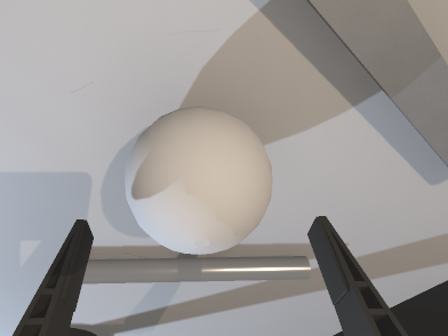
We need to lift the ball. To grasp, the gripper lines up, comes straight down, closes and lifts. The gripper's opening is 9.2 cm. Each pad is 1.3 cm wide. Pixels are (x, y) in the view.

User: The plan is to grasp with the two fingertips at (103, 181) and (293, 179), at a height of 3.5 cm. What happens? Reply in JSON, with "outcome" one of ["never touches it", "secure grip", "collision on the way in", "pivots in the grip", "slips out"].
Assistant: {"outcome": "secure grip"}
